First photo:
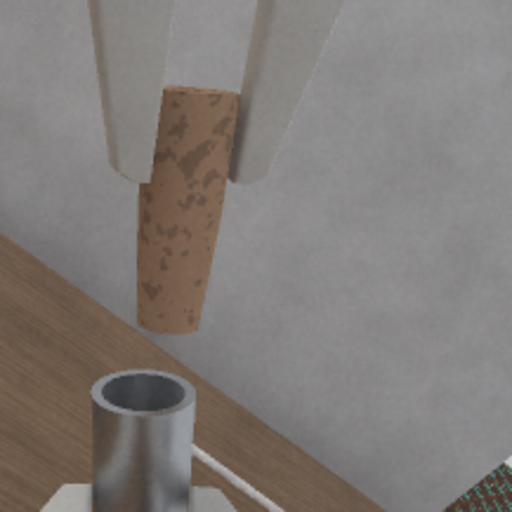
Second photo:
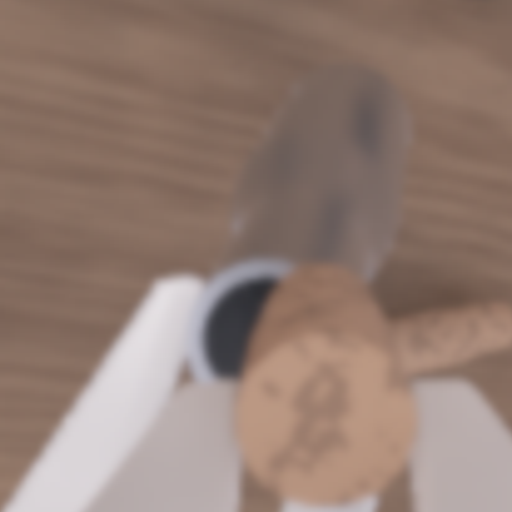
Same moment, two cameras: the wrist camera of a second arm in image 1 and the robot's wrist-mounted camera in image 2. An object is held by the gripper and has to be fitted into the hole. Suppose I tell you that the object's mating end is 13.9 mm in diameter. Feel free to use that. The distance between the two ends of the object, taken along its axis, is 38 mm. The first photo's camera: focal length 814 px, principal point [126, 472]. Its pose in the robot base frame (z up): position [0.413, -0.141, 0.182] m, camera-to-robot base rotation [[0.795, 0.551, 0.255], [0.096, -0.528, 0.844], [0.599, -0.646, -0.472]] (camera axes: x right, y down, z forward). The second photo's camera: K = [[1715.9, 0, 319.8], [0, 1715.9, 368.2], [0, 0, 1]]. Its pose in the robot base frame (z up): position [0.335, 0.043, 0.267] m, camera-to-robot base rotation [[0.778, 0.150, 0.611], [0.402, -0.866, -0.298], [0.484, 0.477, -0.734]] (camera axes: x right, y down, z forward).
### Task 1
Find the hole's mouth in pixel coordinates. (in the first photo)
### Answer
[143, 391]

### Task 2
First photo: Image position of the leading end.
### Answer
[167, 324]

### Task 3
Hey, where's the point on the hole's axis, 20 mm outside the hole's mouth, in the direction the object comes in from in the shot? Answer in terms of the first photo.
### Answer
[146, 281]

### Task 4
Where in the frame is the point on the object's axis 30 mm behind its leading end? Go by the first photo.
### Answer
[186, 143]

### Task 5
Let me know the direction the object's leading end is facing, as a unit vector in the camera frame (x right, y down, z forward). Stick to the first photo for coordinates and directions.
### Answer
[-0.08, 0.88, 0.48]

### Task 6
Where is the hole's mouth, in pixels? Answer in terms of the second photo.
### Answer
[268, 342]

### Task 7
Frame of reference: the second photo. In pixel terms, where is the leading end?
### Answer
[320, 314]

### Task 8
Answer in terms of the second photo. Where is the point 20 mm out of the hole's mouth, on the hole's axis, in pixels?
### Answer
[248, 399]

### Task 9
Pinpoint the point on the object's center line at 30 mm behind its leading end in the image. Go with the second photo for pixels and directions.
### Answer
[324, 395]

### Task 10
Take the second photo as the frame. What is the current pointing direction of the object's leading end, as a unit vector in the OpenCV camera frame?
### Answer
[-0.01, -0.26, 0.97]

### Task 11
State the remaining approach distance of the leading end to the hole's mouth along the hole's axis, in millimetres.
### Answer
9.5 mm

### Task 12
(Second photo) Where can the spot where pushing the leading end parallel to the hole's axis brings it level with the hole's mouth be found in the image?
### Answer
[327, 290]

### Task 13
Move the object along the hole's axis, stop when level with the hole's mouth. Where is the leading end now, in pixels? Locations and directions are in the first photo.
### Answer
[165, 373]

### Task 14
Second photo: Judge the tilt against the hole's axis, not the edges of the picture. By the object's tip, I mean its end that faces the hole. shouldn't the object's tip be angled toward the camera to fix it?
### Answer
yes

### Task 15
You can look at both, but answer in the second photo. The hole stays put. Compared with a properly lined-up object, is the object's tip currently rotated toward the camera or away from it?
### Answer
The tip is rotated 3° away from the camera.

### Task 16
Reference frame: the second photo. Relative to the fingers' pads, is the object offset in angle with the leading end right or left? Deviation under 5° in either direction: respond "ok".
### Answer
ok

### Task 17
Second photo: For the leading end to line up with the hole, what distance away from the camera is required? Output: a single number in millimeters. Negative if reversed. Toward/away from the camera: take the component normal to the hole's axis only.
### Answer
7.5

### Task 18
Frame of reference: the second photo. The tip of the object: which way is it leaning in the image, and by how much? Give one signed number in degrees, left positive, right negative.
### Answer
4°

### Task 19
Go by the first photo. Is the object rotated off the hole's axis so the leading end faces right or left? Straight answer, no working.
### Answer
left

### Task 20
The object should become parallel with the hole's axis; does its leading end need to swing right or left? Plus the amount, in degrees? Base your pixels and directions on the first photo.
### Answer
right, 4°

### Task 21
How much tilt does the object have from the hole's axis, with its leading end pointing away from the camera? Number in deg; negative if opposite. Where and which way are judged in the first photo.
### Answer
-4
